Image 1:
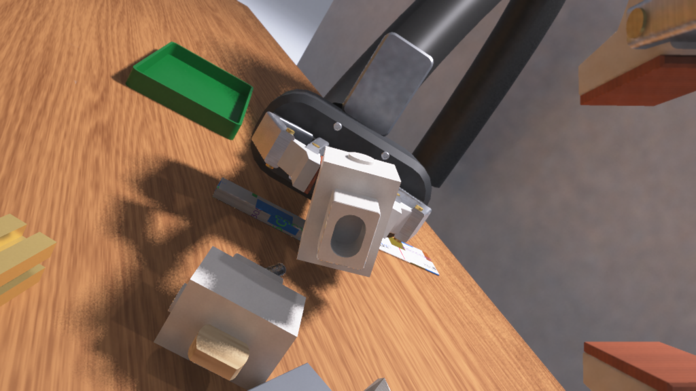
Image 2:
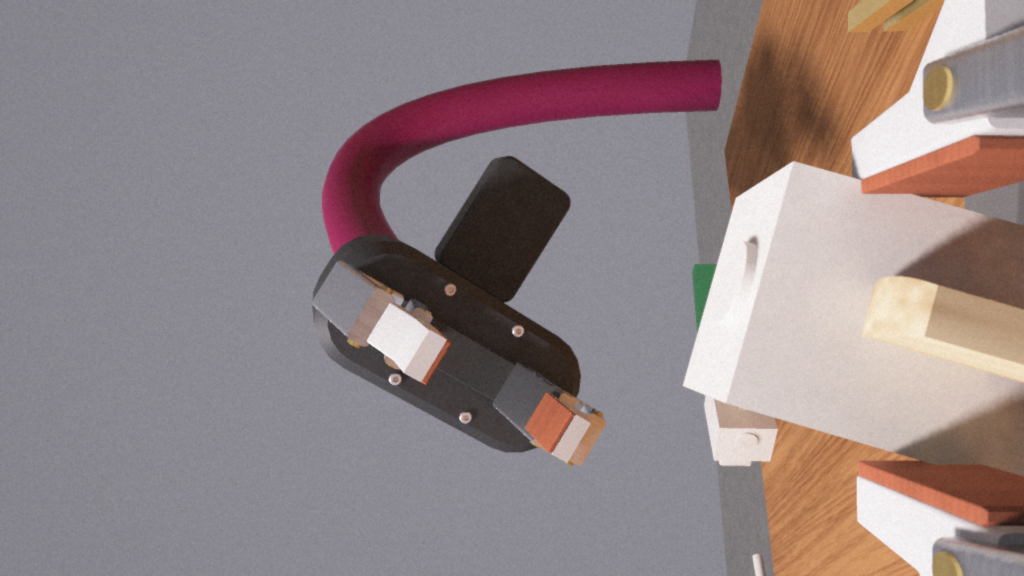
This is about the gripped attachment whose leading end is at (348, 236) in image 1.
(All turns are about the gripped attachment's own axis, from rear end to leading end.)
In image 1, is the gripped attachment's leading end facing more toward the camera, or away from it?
Toward
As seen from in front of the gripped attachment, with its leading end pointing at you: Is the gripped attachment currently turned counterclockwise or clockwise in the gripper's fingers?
Counterclockwise
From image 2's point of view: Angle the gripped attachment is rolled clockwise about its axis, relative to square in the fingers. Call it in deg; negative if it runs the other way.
16
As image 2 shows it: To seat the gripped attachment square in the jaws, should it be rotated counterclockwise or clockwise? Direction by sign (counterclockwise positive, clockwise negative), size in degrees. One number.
16
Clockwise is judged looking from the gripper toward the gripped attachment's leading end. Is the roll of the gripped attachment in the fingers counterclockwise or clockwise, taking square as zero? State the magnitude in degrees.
16 degrees clockwise
